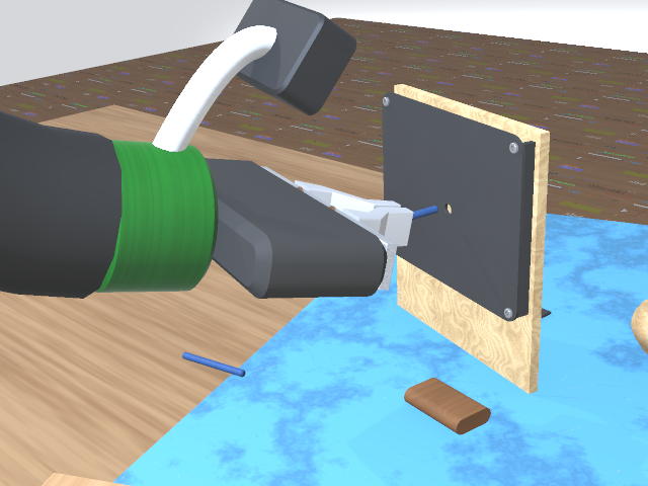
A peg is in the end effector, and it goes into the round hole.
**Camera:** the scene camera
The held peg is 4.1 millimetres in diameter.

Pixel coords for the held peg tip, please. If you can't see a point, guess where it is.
(436, 208)
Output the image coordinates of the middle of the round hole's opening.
(447, 209)
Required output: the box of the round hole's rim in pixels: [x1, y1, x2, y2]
[444, 203, 450, 214]
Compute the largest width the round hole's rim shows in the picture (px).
11 px
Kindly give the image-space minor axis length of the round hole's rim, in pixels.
6 px
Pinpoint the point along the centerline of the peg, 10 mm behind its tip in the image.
(420, 213)
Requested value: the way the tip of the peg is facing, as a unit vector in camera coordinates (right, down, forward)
[0.88, -0.25, 0.40]
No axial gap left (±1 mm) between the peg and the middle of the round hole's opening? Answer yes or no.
No
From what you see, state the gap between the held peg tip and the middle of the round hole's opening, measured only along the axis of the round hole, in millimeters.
7.0 mm
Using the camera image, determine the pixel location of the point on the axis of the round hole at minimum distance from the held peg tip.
(436, 211)
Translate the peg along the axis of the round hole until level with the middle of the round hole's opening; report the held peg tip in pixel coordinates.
(447, 206)
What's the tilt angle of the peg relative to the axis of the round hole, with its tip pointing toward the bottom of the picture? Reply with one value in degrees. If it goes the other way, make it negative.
-2
